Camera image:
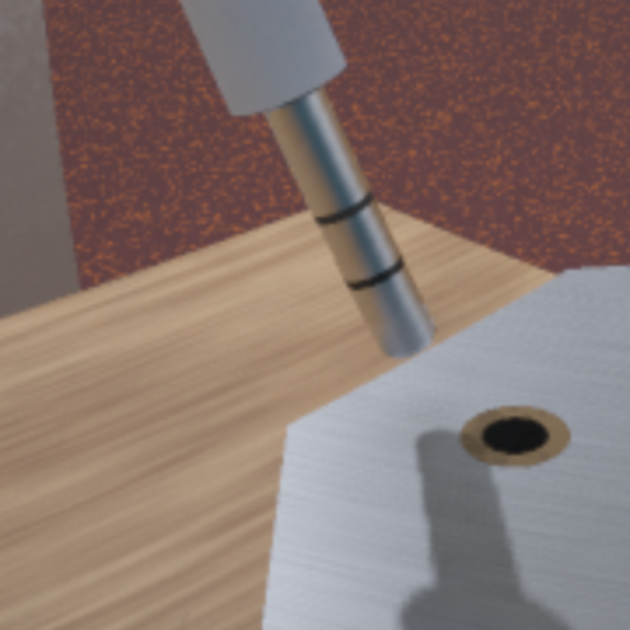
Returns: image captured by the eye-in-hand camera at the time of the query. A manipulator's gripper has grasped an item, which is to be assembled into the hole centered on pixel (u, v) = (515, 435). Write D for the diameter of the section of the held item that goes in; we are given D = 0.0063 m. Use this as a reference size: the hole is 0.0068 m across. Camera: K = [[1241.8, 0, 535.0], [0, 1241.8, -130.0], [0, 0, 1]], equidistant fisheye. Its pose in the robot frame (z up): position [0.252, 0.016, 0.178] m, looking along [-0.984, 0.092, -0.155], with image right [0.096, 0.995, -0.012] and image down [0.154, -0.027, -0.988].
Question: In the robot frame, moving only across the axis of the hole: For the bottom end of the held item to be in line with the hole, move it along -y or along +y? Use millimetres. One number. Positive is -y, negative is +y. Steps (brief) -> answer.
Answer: Move right ≈ 10.0 mm, along [0.02, 1.00, 0.00]
Move farther from the camera ≈ -6.4 mm, along [-1.00, 0.02, 0.00]
y: 10.0 × 1.0 + -6.4 × 0.02 = 9.9 mm
=> -9.9

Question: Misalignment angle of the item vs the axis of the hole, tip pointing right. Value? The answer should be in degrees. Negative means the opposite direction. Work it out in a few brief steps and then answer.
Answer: Tip at x=412, y=346
30 mm back along its center line: x=288, y=88
If it were straight, that would be at x=398, y=72
The difference has a component of 112.6 px left
At about 10.4 px/mm, that's 112.6 / 10.4 = 10.8 mm
Its back end leans asin(10.8 / 30) = 21° that way, so its tip points right
=> 21

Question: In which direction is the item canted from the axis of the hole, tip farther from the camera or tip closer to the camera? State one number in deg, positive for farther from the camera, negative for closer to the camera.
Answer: -4

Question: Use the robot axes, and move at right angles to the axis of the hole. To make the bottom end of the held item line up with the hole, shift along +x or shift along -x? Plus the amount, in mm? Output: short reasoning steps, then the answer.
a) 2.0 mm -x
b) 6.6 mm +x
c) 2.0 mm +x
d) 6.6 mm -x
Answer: Move right ≈ 10.0 mm, along [0.02, 1.00, 0.00]
Move farther from the camera ≈ -6.4 mm, along [-1.00, 0.02, 0.00]
x: 10.0 × 0.02 + -6.4 × -1.0 = 6.6 mm
=> b

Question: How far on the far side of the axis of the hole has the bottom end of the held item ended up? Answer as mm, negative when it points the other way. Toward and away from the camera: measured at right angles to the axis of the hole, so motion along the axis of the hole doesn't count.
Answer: 6.4

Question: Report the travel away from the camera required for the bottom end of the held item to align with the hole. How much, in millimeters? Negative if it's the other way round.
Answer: -6.4

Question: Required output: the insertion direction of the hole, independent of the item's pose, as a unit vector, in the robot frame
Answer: [0.00, 0.00, -1.00]

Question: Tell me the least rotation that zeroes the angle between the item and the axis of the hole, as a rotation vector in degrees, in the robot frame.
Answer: [-21, 5, 0]
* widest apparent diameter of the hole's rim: 68 px
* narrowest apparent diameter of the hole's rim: 37 px
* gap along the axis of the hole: 7.3 mm
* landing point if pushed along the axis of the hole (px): x=416, y=404
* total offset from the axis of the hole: 11.9 mm
